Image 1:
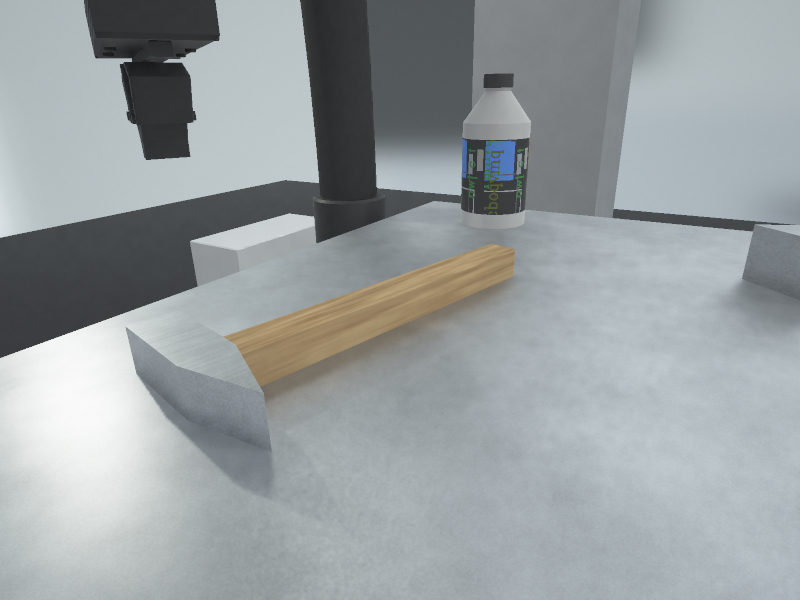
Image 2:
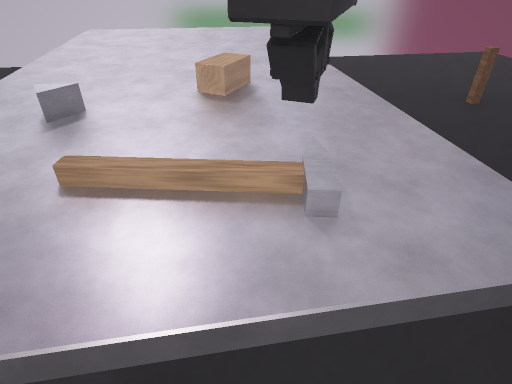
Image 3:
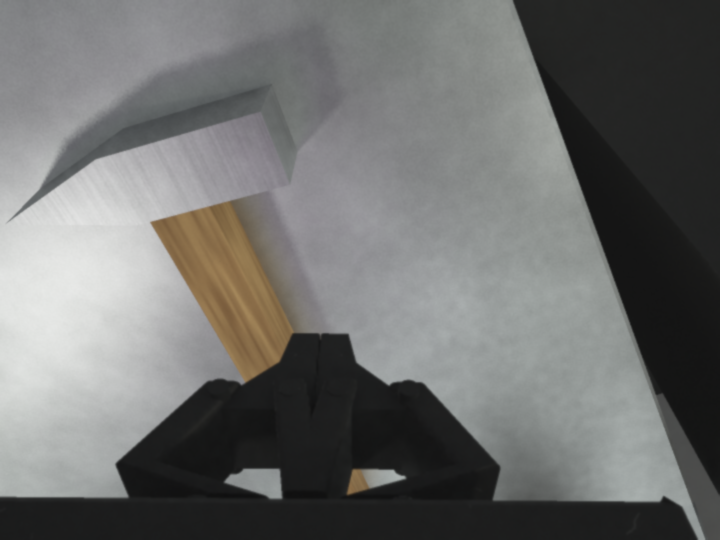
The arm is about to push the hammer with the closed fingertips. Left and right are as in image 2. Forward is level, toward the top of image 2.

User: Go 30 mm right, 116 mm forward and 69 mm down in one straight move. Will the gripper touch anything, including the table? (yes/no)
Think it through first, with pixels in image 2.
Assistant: Path of the gripper's tip: (299, 98) to (310, 128)
Height above the table: 107 mm to 37 mm
Nothing is in the way.
Answer: no
